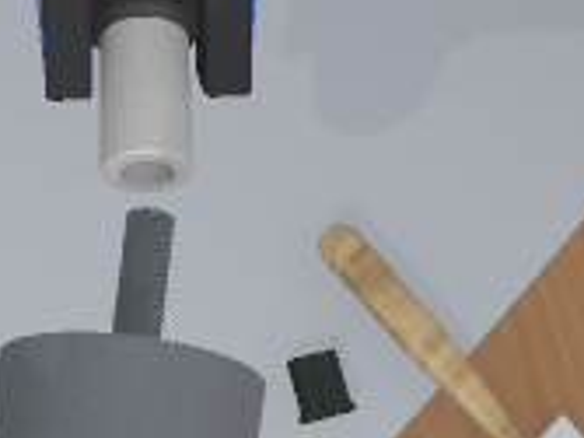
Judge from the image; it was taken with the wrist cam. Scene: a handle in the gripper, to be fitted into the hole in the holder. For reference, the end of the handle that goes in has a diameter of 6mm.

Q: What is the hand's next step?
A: Swing the handle's tail end 7.5 degrees right and 2.5 degrees towards the camera, pivoting on its tip. Shift the handle 8.7 mm away from the camera. Then slide it straight in.
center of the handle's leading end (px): (150, 216)
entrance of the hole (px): (147, 174)
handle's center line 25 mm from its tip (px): (125, 421)
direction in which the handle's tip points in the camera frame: [0.13, -0.95, 0.29]
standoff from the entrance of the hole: 10.1 mm
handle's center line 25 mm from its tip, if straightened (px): (154, 420)
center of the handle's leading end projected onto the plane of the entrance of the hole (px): (149, 141)
